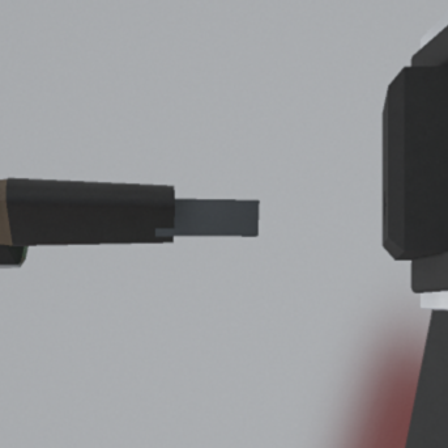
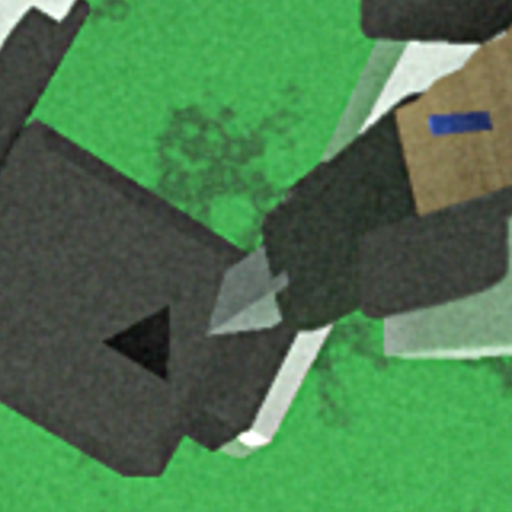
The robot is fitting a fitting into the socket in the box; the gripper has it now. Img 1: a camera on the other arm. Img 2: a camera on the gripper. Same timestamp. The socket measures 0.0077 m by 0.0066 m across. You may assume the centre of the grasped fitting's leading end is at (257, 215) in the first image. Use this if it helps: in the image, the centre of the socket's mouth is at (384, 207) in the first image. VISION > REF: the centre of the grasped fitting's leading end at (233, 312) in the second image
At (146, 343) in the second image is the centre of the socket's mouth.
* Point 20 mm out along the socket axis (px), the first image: (266, 207)
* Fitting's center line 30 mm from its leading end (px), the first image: (69, 213)
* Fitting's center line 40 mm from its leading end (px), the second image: (446, 167)
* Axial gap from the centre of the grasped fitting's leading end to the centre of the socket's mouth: 21.2 mm
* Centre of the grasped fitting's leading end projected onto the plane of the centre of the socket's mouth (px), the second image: (175, 327)
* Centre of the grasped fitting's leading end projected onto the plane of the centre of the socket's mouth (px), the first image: (385, 215)
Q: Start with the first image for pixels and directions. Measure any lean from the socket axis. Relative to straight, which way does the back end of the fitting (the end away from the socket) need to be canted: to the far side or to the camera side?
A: Far side
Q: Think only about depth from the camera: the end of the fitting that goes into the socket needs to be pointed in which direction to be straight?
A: Toward the camera
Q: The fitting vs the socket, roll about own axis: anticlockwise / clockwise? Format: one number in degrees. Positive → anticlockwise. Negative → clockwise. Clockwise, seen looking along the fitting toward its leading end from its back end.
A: 40
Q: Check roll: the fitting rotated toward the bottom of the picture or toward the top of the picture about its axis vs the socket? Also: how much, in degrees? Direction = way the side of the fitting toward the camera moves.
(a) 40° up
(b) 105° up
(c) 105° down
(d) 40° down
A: a
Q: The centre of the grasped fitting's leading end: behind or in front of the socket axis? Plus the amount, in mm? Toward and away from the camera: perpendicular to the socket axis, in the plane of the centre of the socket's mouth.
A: In front, 2.9 mm
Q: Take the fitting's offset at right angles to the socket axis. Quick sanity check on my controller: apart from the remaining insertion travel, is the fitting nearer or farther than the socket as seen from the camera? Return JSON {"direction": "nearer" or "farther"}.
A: {"direction": "nearer"}
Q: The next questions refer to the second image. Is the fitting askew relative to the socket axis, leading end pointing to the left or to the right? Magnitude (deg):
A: Left, 7°
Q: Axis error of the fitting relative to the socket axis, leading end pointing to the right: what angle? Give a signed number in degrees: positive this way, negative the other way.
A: -7
